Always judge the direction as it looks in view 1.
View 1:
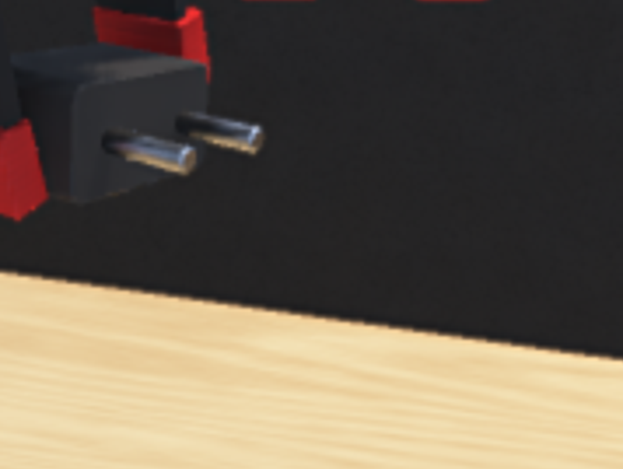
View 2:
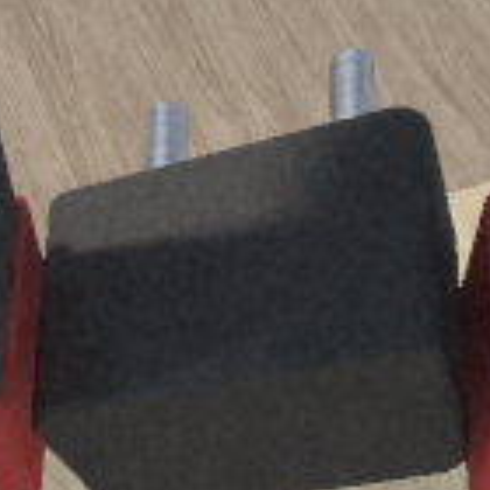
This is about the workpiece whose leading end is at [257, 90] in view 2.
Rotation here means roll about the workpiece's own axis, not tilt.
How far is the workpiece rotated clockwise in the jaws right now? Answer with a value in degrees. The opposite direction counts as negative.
18.2
